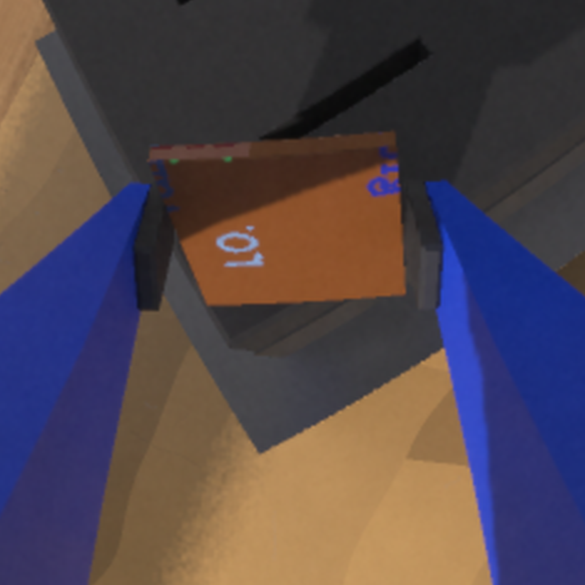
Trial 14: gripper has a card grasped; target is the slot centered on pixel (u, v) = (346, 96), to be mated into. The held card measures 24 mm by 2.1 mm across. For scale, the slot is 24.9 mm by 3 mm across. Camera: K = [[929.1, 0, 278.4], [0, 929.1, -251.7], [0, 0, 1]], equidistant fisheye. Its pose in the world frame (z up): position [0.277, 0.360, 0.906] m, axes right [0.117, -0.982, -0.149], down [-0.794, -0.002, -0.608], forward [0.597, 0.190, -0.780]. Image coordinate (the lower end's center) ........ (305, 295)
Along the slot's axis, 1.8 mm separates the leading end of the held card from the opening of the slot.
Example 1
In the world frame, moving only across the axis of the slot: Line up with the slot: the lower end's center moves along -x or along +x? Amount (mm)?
+x, 27.0 mm

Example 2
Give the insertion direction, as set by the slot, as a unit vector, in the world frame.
[0.00, 0.00, -1.00]

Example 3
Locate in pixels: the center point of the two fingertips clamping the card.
(288, 212)

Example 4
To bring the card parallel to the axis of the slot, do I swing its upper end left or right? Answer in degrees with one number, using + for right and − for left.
-1

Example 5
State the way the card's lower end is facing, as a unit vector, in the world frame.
[-0.38, -0.03, -0.92]

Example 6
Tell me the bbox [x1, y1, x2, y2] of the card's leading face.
[207, 280, 405, 305]

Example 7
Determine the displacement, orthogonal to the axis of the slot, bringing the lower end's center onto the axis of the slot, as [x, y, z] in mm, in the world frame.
[27.0, -2.3, 0.0]

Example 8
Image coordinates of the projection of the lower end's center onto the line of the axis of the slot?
(345, 92)

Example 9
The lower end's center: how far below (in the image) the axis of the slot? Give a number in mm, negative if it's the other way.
26.5

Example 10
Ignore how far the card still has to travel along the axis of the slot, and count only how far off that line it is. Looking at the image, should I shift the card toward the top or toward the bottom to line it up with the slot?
Shift it toward the top of the image.

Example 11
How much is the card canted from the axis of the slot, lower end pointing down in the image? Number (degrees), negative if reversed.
23

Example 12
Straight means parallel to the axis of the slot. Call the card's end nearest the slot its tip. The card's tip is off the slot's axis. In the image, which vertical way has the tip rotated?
Down

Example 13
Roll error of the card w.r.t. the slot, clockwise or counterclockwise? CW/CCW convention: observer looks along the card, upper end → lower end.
Clockwise

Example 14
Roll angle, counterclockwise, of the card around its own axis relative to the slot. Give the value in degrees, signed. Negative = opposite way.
-28

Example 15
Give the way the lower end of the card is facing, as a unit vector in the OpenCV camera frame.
[0.13, 0.87, 0.48]

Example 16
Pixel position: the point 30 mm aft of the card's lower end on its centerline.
(273, 159)
